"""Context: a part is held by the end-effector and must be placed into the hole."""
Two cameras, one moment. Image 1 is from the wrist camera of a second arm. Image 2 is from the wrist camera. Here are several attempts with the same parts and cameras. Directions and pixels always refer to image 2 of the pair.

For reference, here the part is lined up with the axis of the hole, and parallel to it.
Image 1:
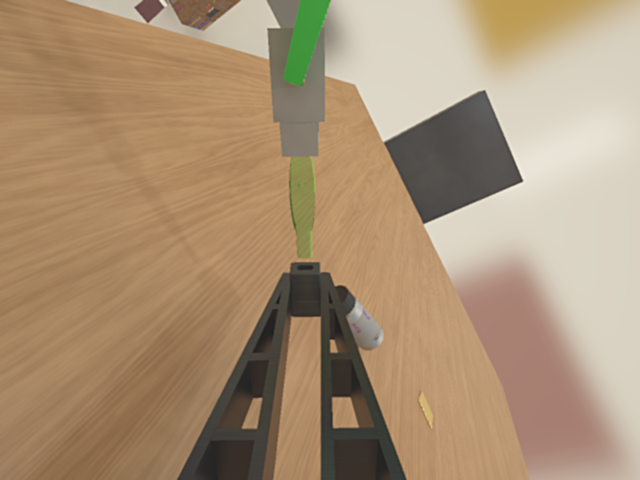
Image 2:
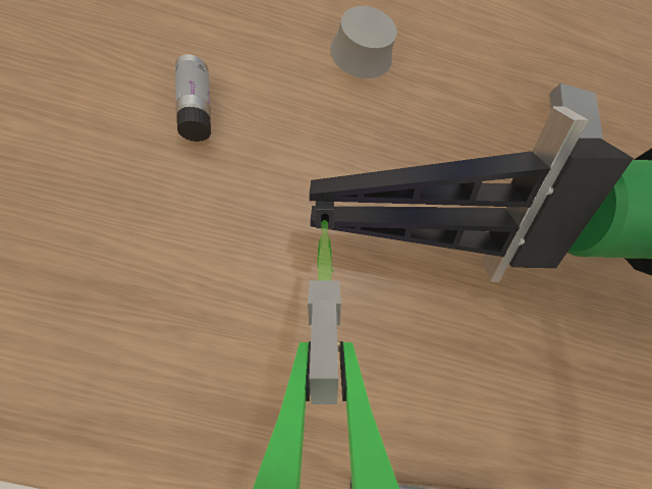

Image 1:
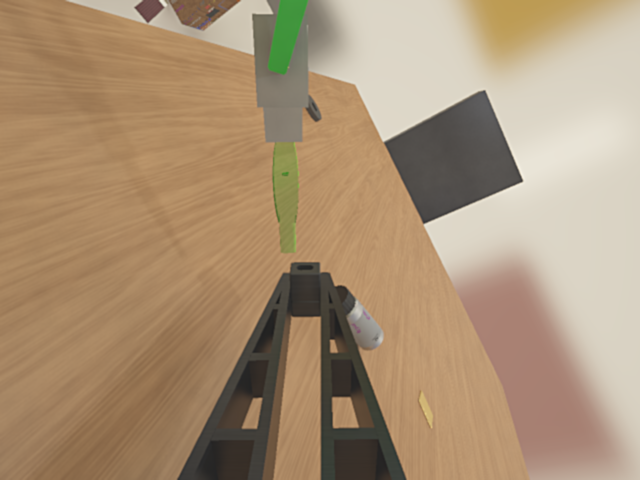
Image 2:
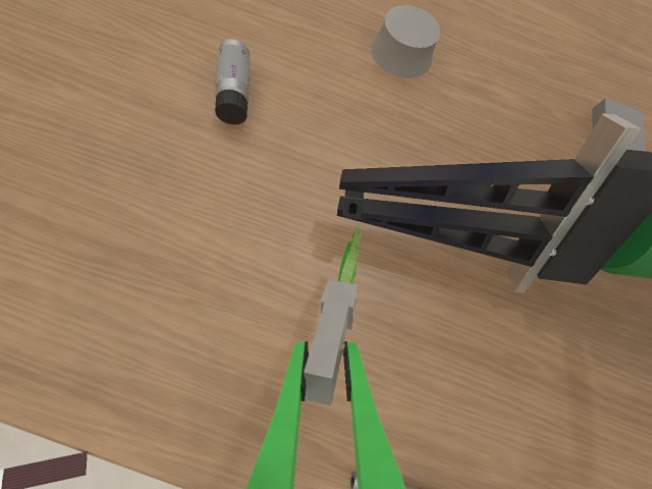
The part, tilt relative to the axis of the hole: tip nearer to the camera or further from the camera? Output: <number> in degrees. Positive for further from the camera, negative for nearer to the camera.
1
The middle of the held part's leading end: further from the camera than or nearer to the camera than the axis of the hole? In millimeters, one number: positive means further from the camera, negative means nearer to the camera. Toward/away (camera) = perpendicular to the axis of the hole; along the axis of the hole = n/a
7
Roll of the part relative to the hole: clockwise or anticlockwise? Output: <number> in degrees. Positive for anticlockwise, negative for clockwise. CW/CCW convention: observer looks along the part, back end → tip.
3
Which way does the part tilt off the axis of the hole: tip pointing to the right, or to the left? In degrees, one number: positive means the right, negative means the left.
7
